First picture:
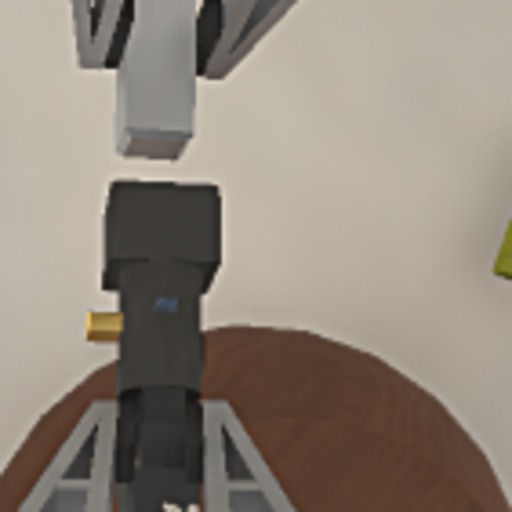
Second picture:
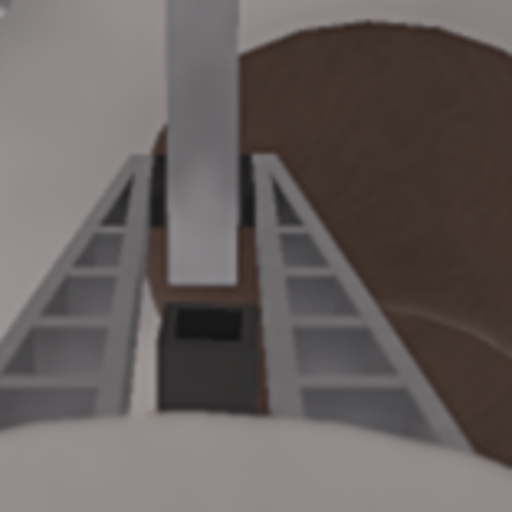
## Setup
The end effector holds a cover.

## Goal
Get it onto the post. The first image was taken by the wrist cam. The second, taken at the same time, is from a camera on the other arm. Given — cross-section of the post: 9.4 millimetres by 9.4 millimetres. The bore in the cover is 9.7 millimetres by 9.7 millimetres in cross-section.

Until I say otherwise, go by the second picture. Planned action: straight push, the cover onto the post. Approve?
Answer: No. Swing the cover's back end 3 deg away from the camera, pivoting on its leading end. Turn it 4 deg clockwise, as seen from its back end. Move the cover 0.8 mm left and 1.1 mm away from the camera. Then push it straight on.
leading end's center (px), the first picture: (160, 201)
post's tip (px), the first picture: (153, 149)
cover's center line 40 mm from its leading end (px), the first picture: (158, 500)
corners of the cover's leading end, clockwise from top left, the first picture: (110, 178), (221, 183), (206, 222), (103, 217)
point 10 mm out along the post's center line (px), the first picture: (152, 220)
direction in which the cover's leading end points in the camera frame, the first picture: [0.01, -0.96, 0.27]
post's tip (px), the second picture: (203, 273)
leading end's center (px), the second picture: (208, 324)
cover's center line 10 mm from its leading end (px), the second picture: (208, 385)
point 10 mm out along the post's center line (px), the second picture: (203, 334)
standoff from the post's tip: 7.6 mm
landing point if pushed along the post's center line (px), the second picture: (208, 277)
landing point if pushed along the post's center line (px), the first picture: (161, 147)
